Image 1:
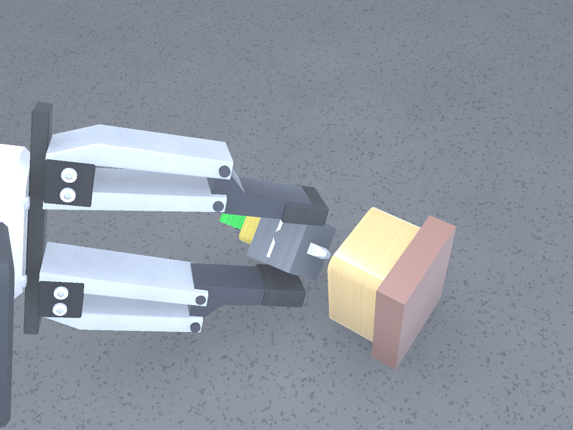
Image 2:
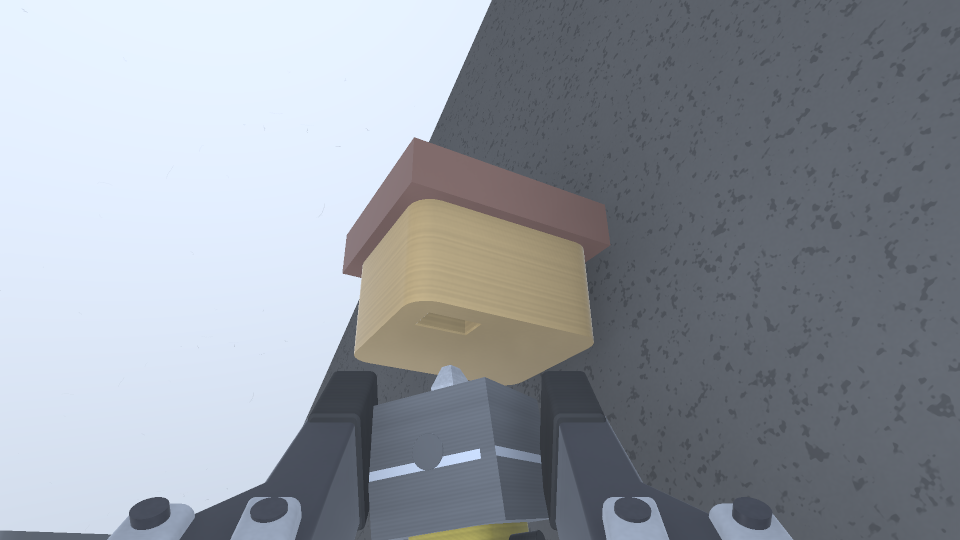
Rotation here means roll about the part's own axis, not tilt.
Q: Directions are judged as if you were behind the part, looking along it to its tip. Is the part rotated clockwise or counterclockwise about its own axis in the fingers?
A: Counterclockwise

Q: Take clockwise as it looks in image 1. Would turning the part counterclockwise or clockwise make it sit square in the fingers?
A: Counterclockwise

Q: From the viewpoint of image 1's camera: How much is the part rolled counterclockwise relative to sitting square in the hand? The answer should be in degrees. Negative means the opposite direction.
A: -26
